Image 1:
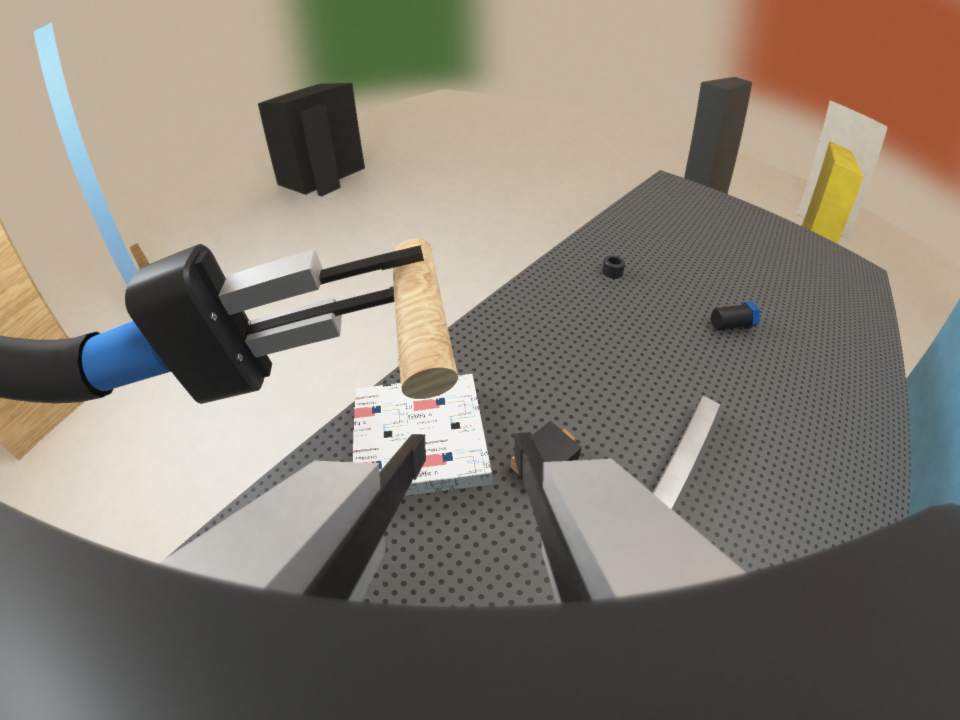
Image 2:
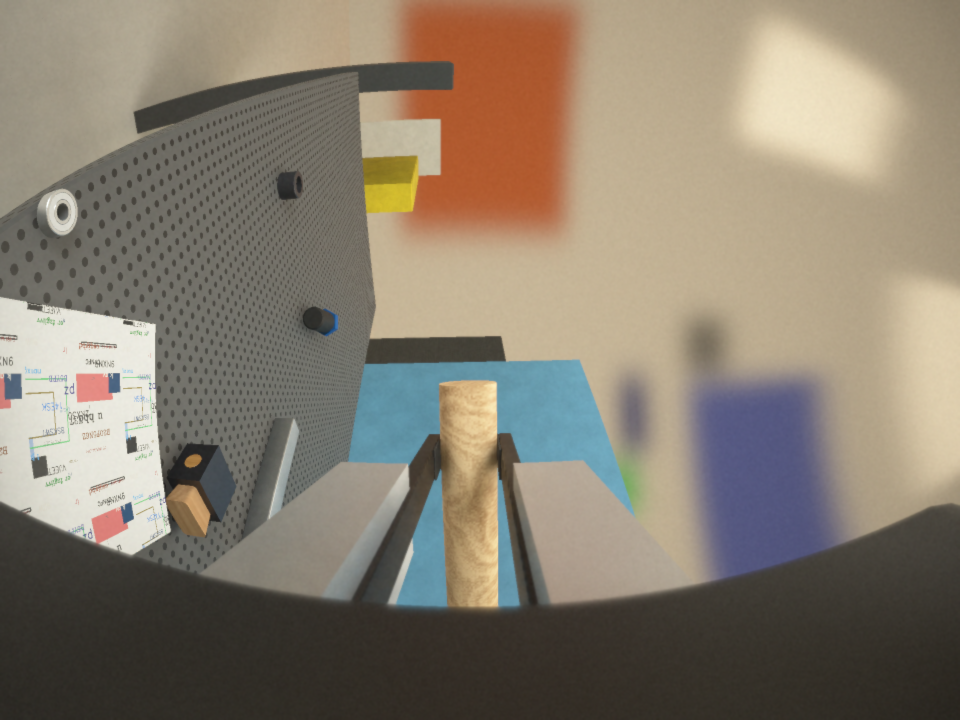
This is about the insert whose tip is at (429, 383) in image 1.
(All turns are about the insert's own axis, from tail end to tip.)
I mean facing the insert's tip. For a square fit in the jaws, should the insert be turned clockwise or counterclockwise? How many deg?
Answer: Clockwise, 10°
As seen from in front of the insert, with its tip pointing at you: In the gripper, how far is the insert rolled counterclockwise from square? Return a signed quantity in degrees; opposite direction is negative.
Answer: 10
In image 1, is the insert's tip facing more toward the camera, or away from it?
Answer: Toward
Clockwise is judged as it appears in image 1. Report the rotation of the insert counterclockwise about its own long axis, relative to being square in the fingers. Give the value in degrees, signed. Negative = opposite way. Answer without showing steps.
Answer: 10
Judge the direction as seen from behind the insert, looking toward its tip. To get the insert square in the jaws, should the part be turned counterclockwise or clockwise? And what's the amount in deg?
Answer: Counterclockwise, 10°
